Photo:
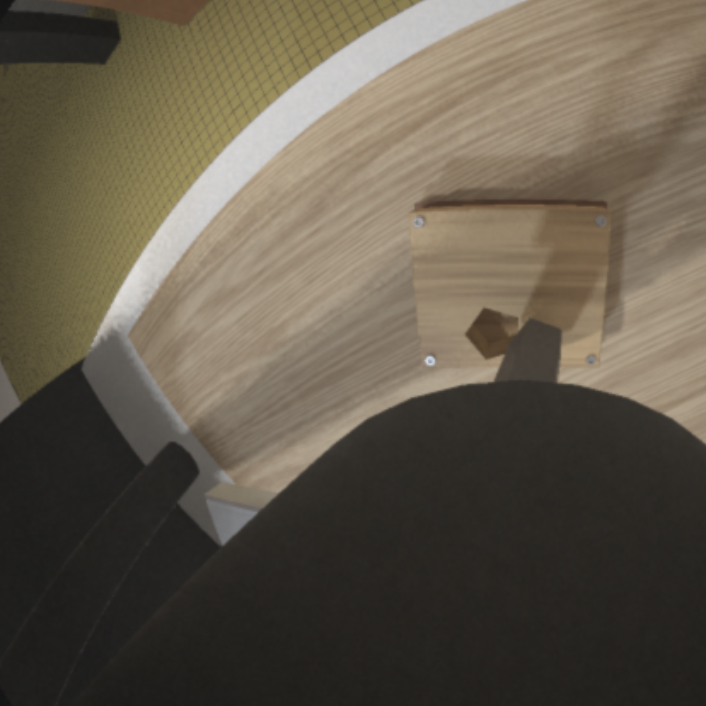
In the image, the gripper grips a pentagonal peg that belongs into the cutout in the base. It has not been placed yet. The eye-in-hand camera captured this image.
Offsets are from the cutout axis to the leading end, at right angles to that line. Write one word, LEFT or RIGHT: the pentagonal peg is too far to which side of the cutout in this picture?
RIGHT
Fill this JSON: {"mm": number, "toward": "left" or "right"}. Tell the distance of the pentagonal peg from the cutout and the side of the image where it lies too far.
{"mm": 22.8, "toward": "right"}
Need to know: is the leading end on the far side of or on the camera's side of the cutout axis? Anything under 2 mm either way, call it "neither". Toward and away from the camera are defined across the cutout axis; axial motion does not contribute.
neither
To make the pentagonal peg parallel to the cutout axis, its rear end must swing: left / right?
Right
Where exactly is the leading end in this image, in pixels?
[538, 343]
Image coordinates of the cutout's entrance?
[494, 334]
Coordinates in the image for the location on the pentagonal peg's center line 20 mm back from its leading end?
[533, 361]
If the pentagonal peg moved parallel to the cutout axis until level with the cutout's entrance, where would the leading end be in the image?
[537, 333]
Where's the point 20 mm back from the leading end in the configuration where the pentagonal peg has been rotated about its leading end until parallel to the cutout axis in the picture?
[540, 361]
